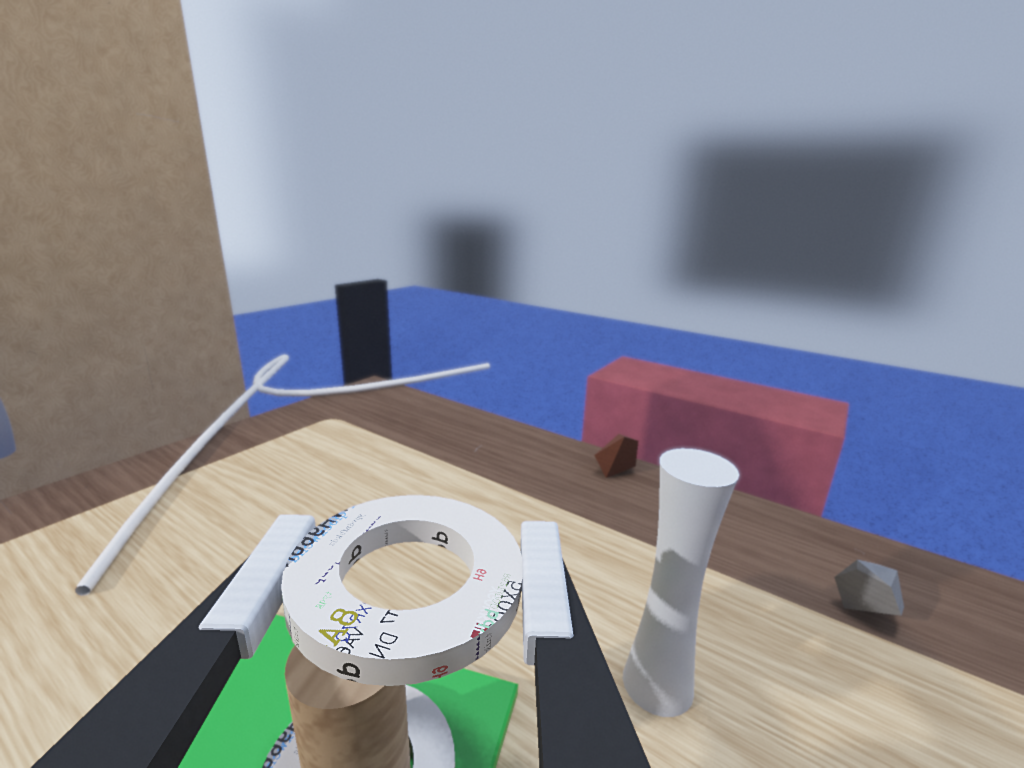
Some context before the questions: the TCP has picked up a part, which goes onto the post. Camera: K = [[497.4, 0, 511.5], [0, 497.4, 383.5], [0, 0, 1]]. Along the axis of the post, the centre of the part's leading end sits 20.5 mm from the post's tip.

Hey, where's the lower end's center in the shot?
(408, 583)
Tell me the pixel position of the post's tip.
(345, 655)
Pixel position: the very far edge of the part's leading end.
(396, 517)
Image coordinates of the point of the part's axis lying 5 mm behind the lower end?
(408, 565)
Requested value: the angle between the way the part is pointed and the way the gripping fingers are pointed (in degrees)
91 deg
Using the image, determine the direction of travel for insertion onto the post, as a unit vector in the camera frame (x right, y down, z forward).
[-0.03, 0.94, 0.35]
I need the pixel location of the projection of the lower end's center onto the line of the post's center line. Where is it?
(337, 584)
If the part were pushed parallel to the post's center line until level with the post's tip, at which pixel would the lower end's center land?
(411, 653)
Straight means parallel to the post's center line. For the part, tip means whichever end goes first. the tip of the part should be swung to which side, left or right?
right
